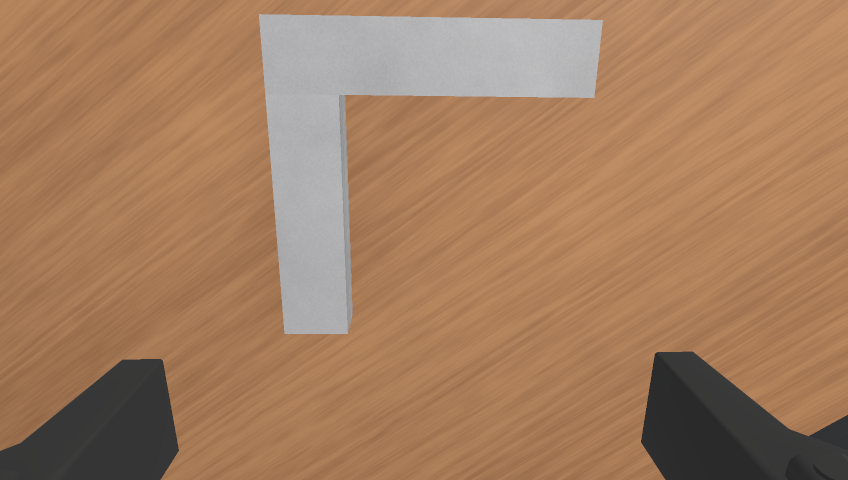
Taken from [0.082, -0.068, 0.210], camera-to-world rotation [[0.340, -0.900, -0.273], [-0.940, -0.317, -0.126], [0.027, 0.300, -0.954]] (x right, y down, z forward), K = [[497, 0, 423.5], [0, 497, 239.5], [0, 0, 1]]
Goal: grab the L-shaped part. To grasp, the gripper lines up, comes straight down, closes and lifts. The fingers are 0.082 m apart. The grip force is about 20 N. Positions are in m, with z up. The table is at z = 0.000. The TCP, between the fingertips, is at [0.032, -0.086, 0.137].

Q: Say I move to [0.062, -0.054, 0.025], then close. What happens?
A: The fingers miss it, and close on air.

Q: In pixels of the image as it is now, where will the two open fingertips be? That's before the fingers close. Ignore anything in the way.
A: [241, 124] and [467, 124]

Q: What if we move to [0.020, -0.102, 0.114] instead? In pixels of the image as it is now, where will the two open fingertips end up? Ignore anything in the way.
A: [278, 408] and [638, 402]

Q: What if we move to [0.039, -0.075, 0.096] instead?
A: [206, 269] and [544, 265]

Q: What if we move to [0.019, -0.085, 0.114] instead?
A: [201, 390] and [569, 384]

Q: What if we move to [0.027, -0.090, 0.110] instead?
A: [238, 359] and [599, 354]
